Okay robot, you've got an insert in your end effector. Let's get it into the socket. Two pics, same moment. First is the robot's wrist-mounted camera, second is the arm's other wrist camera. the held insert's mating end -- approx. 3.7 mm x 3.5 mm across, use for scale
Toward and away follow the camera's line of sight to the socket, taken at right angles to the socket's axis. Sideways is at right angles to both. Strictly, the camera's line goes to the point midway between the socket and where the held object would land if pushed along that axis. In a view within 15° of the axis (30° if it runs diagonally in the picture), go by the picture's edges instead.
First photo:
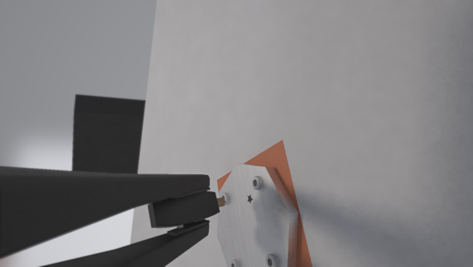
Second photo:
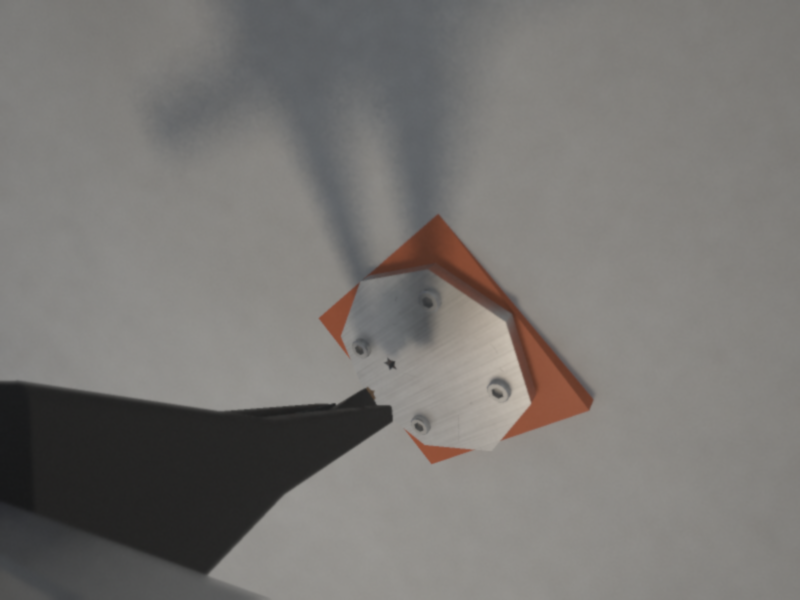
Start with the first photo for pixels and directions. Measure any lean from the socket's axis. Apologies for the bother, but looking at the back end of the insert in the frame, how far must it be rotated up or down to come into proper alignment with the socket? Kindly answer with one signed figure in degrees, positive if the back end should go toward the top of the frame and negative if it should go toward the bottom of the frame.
+6°

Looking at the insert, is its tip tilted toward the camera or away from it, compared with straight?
away

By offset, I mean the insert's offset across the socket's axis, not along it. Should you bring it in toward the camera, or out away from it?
In toward the camera
